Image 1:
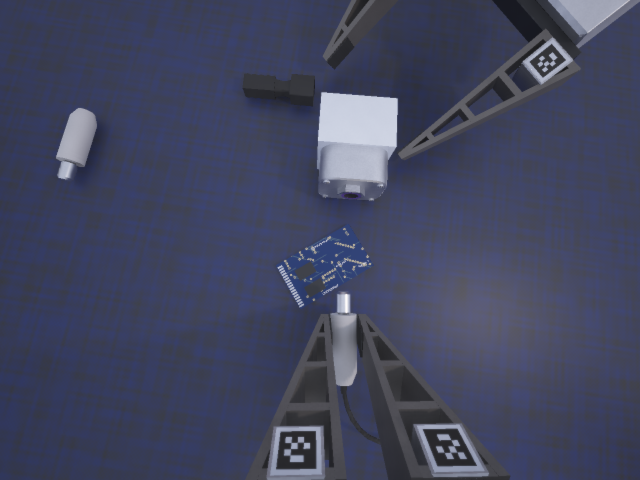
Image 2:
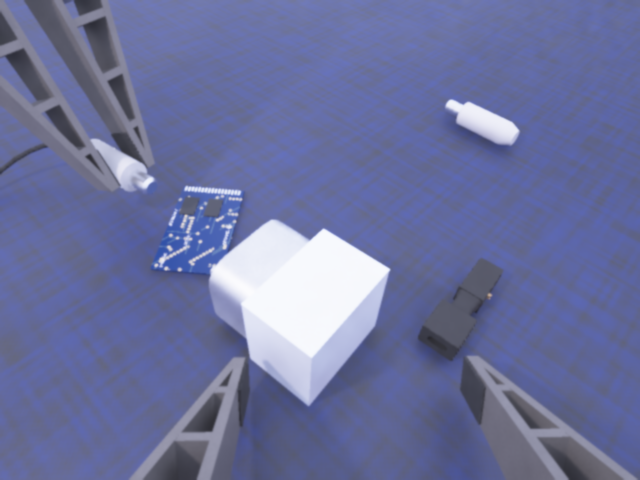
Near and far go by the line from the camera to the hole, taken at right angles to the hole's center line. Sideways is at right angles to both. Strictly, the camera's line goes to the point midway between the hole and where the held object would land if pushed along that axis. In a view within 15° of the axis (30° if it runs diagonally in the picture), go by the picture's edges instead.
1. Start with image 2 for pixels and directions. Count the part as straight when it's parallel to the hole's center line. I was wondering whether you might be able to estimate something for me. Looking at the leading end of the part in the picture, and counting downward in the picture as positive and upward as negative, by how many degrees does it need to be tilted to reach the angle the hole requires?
+3.8°

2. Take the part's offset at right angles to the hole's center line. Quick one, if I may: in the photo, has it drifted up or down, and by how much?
Up, 3 mm

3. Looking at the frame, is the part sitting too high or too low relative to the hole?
Too high

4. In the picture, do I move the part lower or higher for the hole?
Move it lower in the picture.

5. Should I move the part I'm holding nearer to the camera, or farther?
I should move it farther.

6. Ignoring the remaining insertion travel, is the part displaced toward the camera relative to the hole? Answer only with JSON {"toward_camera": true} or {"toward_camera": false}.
{"toward_camera": true}

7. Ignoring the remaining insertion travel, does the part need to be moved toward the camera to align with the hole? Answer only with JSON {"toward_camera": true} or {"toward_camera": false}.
{"toward_camera": false}
